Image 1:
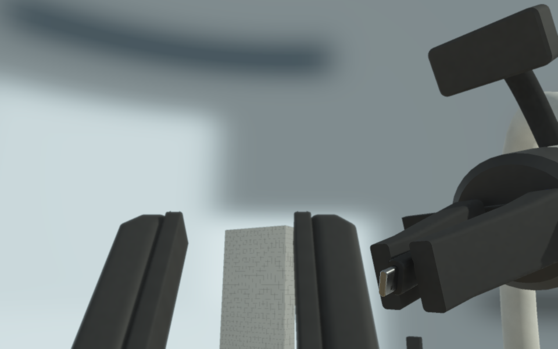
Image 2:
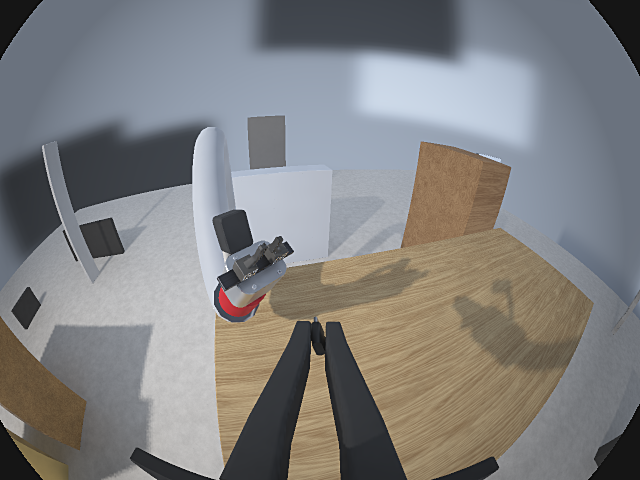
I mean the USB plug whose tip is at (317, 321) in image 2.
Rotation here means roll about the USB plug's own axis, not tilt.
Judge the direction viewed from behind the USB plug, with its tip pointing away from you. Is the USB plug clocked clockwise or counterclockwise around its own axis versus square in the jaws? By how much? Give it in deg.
19° counterclockwise
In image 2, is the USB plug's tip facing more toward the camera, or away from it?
Away
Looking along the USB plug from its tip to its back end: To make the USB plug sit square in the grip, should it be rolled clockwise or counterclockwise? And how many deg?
19° counterclockwise
